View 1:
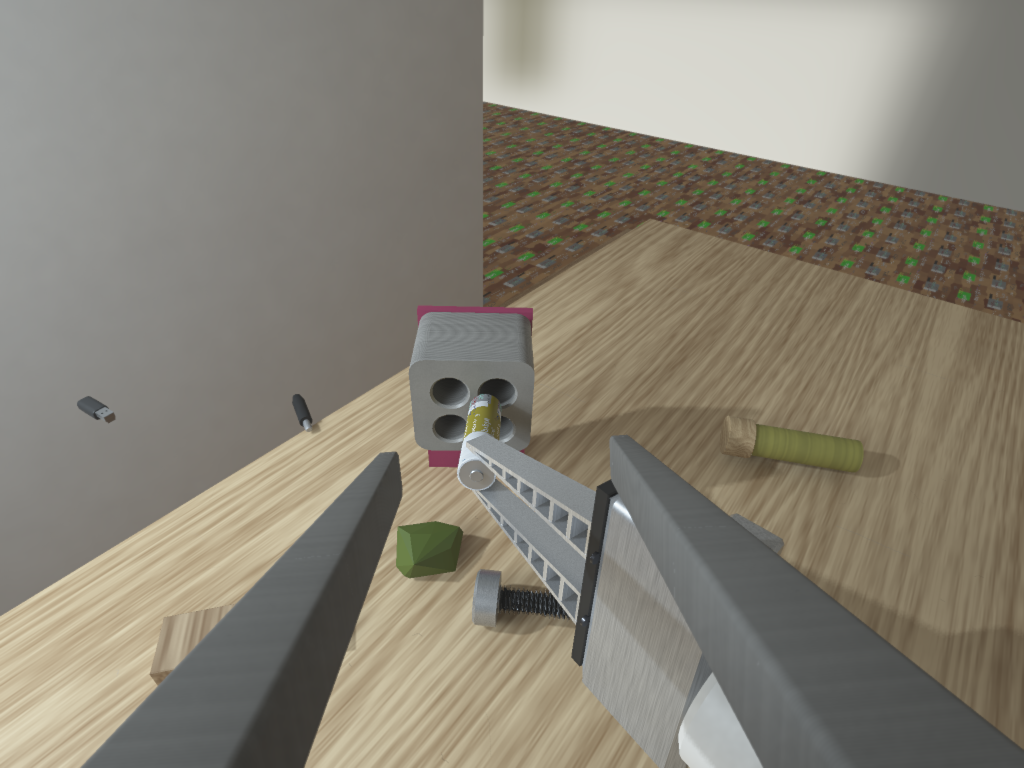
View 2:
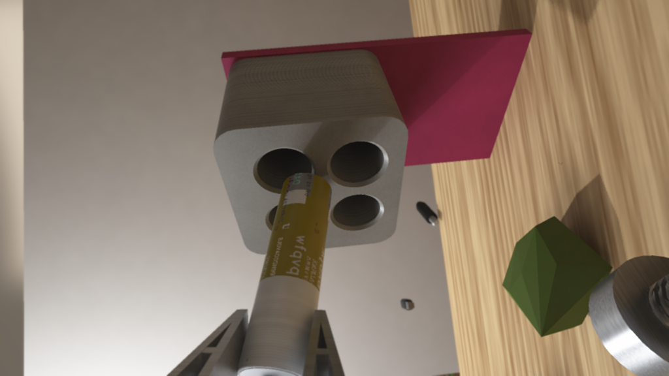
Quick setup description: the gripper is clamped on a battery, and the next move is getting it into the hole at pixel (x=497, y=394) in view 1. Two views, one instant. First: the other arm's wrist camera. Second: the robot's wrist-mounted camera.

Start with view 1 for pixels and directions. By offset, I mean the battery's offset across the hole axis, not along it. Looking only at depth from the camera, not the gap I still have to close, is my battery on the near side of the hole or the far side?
It's on the far side.

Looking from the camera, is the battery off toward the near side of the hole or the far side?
Far side

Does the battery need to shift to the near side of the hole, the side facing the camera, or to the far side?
near

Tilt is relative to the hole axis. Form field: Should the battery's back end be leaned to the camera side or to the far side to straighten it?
The back end should be leaned 11.1° to the far side.

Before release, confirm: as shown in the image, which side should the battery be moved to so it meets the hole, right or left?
Right

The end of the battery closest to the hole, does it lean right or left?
It leans right.

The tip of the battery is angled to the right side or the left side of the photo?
It is angled to the right side.
